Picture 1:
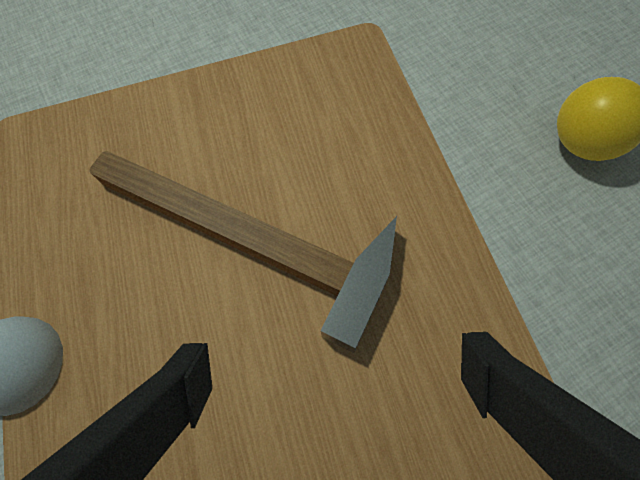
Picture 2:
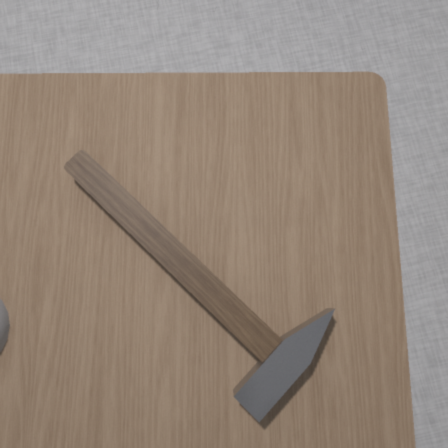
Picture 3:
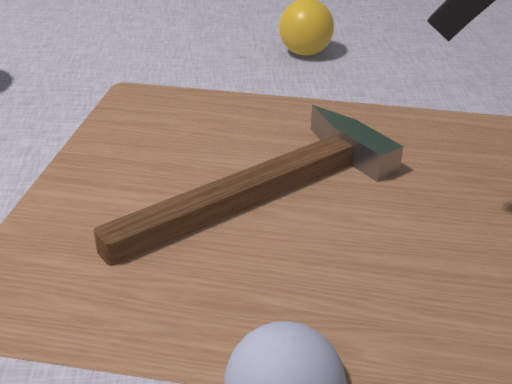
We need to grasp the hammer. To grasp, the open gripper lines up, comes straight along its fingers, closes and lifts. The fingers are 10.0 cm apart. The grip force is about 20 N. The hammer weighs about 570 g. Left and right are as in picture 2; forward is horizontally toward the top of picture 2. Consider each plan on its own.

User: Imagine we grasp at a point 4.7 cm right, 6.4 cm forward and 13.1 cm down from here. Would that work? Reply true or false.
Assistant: false

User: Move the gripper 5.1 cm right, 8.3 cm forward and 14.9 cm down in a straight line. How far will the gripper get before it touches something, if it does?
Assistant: About 16.7 cm

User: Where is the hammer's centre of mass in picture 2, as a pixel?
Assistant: (265, 349)

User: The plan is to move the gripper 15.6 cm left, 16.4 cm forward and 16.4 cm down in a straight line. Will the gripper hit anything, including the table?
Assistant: Yes.
